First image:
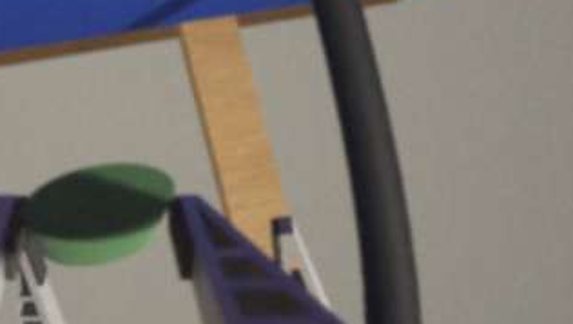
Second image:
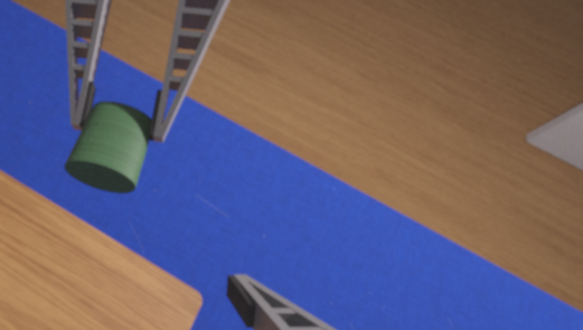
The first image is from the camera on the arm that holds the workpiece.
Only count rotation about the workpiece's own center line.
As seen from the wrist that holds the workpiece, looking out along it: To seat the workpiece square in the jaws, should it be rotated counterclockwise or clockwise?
Clockwise
